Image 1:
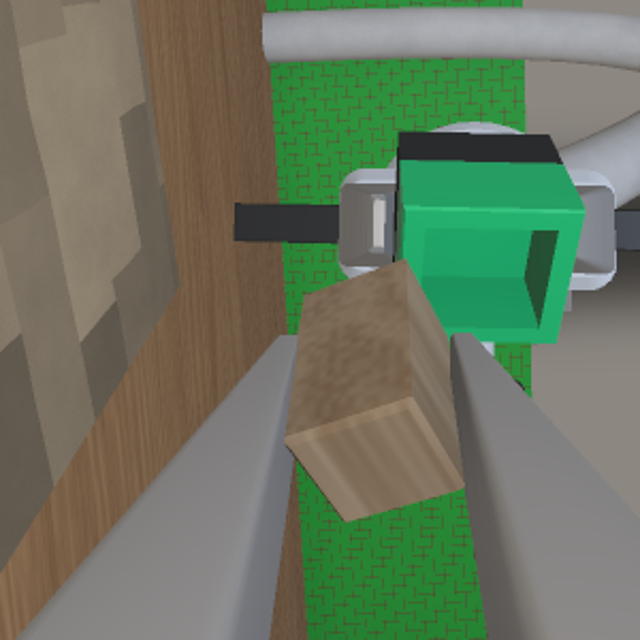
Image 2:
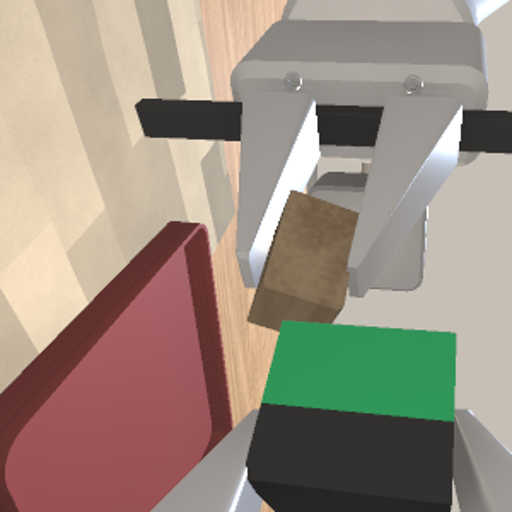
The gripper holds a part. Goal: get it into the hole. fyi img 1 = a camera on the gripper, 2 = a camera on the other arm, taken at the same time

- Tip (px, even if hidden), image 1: (377, 313)
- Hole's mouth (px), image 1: (485, 280)
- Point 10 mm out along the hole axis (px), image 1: (495, 327)
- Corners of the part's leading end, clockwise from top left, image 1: (312, 293), (402, 260), (440, 331), (354, 361)
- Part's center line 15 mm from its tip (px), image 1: (376, 395)
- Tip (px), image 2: (292, 316)
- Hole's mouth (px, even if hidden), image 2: (374, 363)
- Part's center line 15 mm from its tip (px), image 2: (307, 256)
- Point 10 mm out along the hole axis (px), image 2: (380, 314)
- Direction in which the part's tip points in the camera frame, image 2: [-0.13, 0.76, -0.64]
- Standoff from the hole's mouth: 8.8 mm
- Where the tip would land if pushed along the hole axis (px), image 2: (282, 359)
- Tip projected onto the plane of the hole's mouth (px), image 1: (377, 272)

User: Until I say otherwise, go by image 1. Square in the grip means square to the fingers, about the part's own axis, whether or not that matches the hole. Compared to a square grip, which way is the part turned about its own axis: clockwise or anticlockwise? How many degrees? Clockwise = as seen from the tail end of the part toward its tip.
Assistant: 24° anticlockwise

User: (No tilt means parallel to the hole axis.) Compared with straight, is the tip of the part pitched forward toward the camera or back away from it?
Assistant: The tip is pitched back away from the camera.

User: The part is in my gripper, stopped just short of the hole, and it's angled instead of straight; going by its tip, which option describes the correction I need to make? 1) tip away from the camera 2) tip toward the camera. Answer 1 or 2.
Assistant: 2

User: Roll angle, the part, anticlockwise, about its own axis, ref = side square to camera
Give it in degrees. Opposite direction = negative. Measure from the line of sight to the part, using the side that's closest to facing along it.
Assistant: +25

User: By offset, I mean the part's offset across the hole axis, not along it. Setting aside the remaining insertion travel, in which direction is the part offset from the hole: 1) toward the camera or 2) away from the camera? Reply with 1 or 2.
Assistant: 1

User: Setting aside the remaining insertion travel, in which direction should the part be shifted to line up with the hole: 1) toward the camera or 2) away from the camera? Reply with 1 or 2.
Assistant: 2

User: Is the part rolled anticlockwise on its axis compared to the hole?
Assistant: Yes

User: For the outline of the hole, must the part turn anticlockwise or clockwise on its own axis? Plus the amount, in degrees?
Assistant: 26° clockwise
